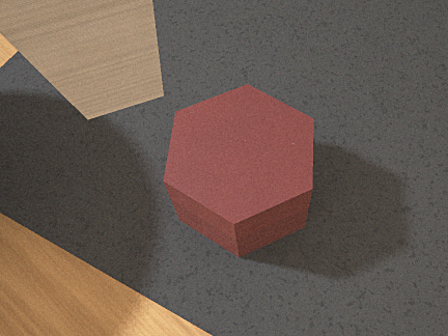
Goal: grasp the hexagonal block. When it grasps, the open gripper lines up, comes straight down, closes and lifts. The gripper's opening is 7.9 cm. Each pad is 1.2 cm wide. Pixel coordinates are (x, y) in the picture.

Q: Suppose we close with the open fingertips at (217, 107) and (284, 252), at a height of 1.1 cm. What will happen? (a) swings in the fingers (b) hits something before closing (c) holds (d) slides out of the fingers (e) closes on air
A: c
